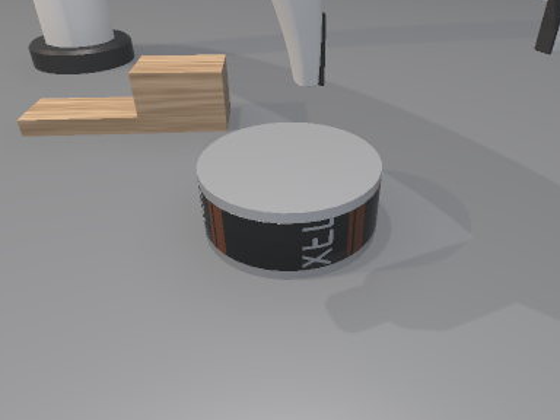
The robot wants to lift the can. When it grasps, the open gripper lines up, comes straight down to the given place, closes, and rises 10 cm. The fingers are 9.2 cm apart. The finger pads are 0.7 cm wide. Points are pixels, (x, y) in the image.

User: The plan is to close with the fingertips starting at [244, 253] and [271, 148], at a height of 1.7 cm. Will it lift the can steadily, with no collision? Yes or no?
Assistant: Yes
